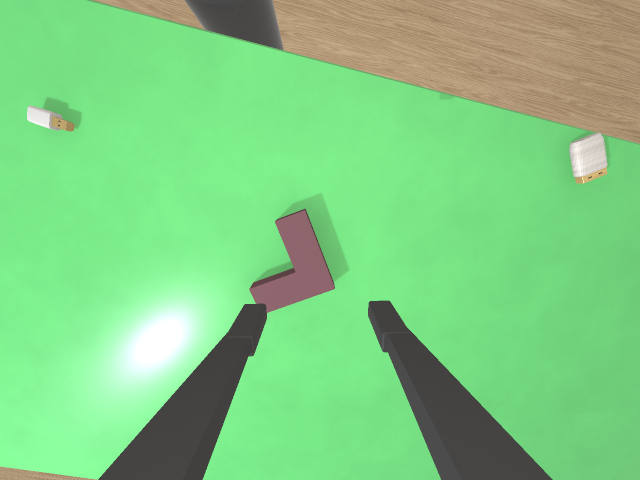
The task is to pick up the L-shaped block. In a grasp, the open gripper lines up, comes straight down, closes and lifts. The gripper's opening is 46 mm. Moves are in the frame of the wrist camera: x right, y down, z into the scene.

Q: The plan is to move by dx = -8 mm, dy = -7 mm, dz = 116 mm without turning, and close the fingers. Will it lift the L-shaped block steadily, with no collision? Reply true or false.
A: false

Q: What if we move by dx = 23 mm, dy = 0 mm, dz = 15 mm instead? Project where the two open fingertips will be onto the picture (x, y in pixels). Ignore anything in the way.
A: (318, 303) and (407, 300)

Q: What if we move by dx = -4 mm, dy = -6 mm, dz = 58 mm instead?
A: (279, 278) and (345, 277)

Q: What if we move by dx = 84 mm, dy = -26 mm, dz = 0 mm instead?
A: (451, 254) and (551, 252)

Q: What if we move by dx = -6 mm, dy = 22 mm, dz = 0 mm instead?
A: (252, 359) and (353, 356)

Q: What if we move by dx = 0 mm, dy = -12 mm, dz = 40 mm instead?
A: (280, 273) and (355, 272)

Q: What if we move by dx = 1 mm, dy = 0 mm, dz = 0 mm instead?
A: (269, 311) and (370, 309)

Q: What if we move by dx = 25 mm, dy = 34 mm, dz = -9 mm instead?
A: (321, 400) and (431, 397)

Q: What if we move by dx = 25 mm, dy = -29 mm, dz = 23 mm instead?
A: (321, 246) and (404, 244)
